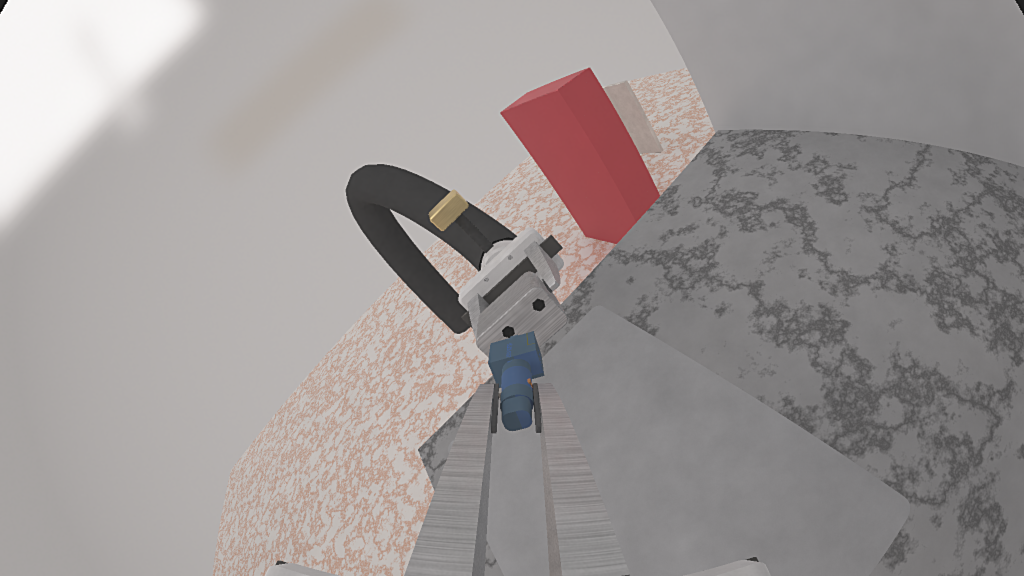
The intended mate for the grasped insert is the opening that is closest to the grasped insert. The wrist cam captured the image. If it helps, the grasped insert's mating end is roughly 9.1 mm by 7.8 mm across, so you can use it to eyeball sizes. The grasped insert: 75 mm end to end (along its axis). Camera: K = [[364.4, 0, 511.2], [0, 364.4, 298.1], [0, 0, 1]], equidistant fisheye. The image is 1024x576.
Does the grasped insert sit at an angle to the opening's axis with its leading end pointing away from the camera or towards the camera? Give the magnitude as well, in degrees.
towards, 2.9 degrees
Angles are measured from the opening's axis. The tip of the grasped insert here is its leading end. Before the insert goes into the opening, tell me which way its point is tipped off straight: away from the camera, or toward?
Toward
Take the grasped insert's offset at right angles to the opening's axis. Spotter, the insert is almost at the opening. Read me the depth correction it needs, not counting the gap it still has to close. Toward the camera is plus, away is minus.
-5.5 mm
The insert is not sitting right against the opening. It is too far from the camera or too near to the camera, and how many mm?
Too near to the camera, by 5.5 mm.
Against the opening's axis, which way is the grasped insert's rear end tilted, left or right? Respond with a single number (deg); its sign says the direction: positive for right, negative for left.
-3.9
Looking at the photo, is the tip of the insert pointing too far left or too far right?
It's pointing too far right.
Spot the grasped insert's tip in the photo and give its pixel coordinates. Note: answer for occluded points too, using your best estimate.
[516, 340]
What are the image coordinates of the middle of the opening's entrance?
[508, 332]
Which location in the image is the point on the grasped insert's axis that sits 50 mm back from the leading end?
[516, 387]
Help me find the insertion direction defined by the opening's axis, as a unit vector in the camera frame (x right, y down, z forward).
[-0.05, -0.28, 0.96]
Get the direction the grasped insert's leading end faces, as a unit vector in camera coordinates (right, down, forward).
[0.01, -0.34, 0.94]
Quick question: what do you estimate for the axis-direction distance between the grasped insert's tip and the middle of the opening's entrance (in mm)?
29.6 mm
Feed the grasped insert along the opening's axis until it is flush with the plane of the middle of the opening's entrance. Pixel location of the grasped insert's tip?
[513, 323]
